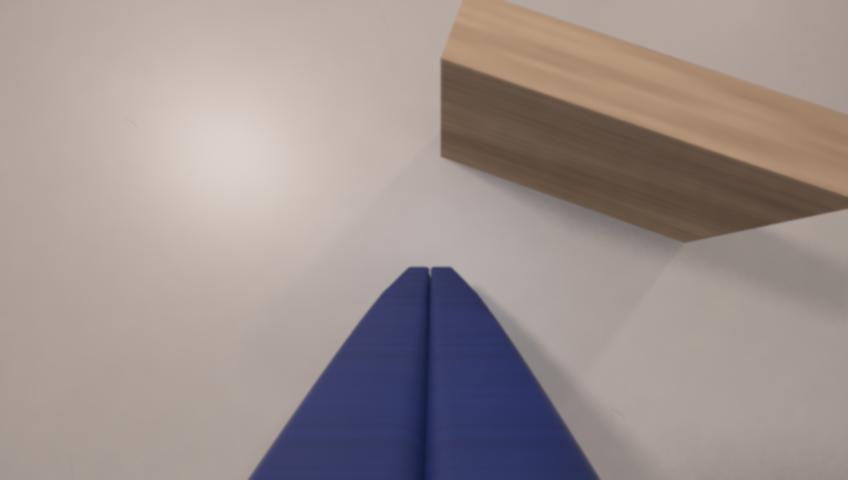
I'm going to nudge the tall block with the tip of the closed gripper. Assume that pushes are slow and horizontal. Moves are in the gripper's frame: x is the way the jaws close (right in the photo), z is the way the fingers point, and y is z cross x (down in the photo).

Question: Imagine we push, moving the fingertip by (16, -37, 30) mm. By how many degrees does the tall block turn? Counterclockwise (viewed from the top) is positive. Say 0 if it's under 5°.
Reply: -31

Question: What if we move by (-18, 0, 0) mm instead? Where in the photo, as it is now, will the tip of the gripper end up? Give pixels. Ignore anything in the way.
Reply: (357, 286)

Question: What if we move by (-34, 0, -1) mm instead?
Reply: (294, 290)

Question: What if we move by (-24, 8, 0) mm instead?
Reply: (339, 311)

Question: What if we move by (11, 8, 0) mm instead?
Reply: (473, 311)
